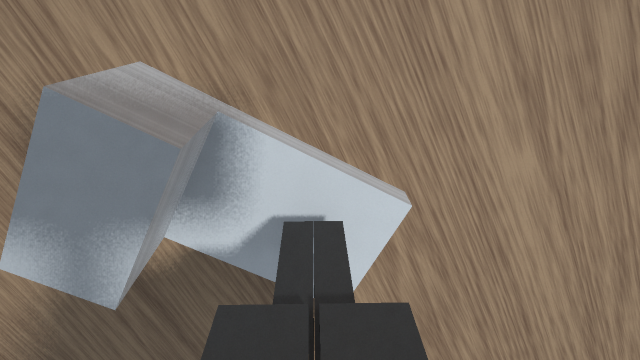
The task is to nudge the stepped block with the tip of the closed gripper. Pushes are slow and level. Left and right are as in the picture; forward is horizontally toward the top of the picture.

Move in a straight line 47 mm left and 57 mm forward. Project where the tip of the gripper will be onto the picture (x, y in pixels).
(131, 69)

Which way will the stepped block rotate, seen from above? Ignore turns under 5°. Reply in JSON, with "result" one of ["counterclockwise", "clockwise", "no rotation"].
{"result": "counterclockwise"}
